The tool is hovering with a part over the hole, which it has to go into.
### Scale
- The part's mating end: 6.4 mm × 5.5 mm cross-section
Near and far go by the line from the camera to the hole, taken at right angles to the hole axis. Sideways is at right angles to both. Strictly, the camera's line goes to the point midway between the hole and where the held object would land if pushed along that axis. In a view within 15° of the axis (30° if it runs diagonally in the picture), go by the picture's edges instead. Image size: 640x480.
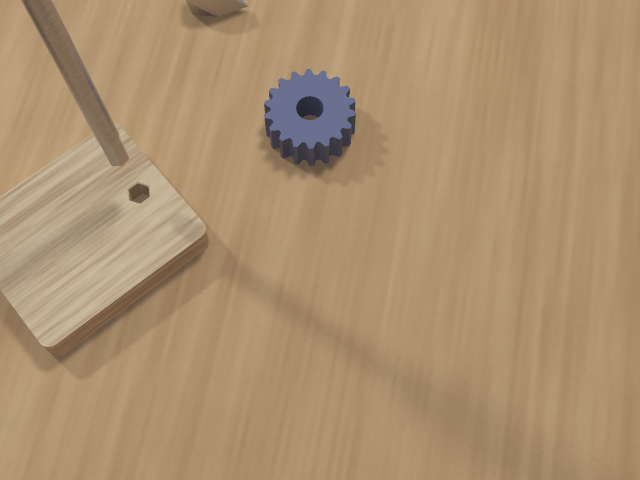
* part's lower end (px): [119, 159]
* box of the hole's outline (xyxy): [128, 183, 149, 202]
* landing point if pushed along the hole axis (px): [131, 187]

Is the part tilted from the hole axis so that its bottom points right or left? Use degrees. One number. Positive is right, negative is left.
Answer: 3

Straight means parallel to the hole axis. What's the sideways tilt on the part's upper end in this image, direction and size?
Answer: Left, 3°
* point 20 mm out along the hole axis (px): [126, 162]

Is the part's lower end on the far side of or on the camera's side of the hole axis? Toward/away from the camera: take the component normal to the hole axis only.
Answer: far side

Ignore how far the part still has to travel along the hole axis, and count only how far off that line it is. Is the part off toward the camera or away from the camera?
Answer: away from the camera

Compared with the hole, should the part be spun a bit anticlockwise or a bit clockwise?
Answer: clockwise

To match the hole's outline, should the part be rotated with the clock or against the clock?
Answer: with
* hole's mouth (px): [138, 193]

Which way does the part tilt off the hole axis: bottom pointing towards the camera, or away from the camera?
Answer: towards

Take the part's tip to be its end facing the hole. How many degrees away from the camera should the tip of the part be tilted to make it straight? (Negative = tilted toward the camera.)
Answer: 11°
